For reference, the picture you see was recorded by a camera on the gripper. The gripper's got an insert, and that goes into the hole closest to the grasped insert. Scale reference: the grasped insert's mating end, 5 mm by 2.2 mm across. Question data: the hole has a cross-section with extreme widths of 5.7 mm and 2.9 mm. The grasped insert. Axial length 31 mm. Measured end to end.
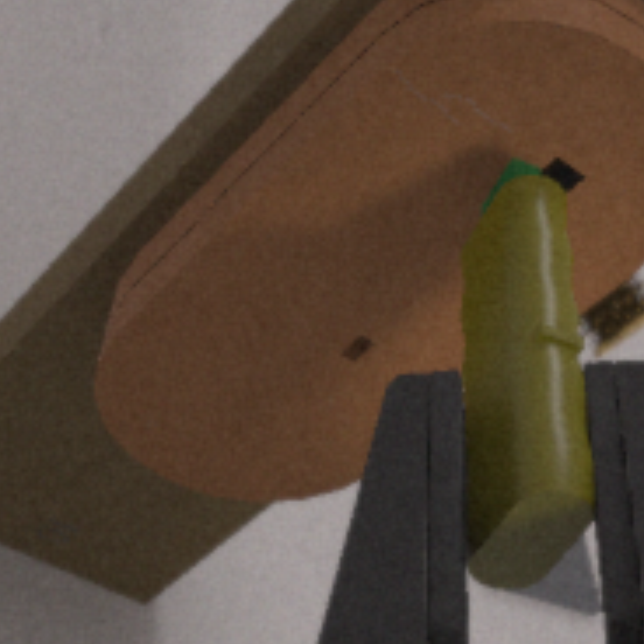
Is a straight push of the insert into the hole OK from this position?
Not yet. Turn the insert 16 degrees clockwise, as seen from its back end. Shift the insert 2.4 mm to the right and 1.4 mm further from the camera. Then slide it straight in.
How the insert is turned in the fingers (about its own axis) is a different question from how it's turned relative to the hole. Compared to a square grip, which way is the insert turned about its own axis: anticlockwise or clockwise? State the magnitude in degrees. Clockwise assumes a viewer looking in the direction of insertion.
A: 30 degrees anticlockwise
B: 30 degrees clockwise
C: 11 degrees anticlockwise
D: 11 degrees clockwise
B
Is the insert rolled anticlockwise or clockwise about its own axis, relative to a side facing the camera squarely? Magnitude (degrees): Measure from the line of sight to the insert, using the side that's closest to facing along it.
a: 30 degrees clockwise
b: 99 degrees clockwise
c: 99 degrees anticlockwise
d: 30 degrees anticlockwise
a
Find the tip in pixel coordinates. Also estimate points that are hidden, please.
(510, 186)
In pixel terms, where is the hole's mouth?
(544, 190)
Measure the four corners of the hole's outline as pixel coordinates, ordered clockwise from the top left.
(502, 203), (557, 156), (586, 177), (530, 223)
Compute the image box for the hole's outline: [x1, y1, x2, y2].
[502, 156, 586, 223]
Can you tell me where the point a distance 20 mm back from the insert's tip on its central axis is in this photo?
(521, 395)
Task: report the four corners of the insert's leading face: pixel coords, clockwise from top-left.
(513, 155), (540, 166), (507, 215), (480, 205)
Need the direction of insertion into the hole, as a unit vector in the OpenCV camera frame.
[-0.03, -0.69, 0.72]
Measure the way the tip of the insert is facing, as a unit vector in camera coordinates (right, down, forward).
[-0.03, -0.70, 0.72]
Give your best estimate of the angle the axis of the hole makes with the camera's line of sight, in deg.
39 degrees
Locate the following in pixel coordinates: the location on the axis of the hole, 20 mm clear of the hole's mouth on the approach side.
(561, 395)
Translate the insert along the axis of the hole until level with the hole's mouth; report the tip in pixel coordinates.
(509, 177)
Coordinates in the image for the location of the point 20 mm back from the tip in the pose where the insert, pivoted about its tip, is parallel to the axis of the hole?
(522, 394)
